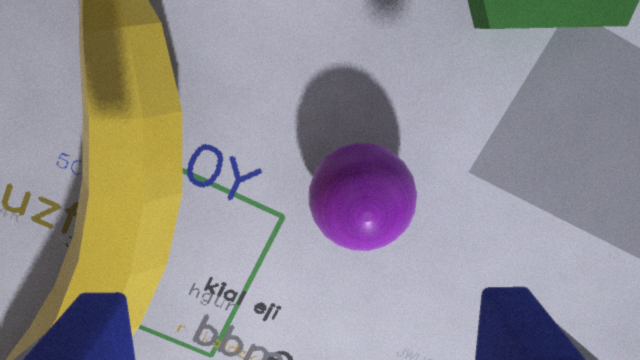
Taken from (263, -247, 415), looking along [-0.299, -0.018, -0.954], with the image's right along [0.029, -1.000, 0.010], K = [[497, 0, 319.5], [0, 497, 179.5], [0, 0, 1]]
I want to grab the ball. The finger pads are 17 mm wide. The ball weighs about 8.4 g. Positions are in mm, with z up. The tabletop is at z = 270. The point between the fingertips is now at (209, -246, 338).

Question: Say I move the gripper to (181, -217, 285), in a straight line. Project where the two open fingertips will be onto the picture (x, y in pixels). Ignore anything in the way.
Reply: (103, 310) and (312, 307)

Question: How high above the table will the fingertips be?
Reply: 15 mm

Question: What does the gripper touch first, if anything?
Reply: The banana

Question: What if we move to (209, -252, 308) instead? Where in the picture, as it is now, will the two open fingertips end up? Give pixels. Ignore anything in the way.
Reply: (201, 263) and (460, 260)

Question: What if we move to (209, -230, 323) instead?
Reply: (82, 295) and (379, 291)
